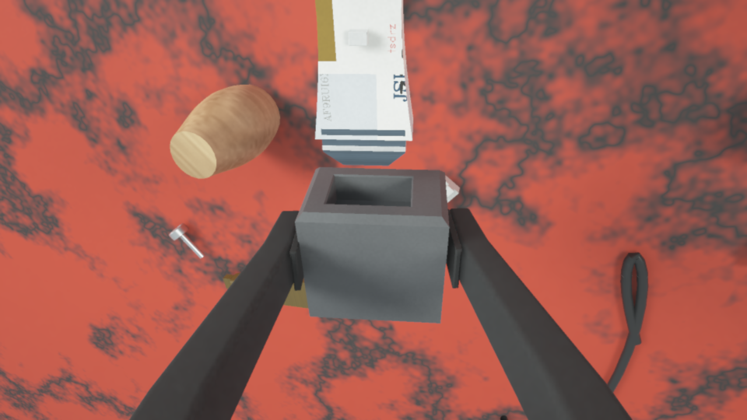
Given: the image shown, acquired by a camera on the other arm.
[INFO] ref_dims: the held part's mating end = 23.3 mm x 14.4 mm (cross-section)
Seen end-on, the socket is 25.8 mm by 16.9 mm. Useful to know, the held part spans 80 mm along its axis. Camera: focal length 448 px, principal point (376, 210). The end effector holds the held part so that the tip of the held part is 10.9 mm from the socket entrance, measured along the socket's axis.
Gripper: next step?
It's lined up and straight, so push it straight in.

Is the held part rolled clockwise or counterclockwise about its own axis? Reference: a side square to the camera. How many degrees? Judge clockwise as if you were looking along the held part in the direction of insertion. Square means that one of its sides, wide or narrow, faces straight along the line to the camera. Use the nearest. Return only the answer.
clockwise, 7°
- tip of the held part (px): (367, 158)
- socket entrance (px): (370, 189)
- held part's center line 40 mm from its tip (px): (361, 18)
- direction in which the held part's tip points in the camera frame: [0.02, 0.82, 0.57]
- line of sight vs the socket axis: 58°
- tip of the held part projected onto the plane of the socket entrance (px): (368, 189)
